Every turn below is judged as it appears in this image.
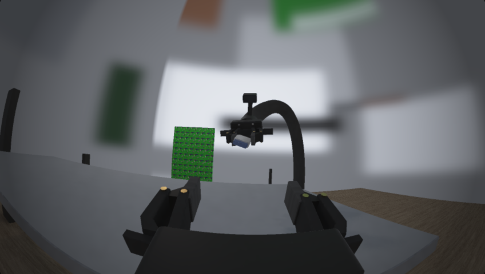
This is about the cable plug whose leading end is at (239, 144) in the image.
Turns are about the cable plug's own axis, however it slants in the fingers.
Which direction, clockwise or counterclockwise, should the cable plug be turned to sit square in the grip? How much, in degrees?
counterclockwise, 19 deg
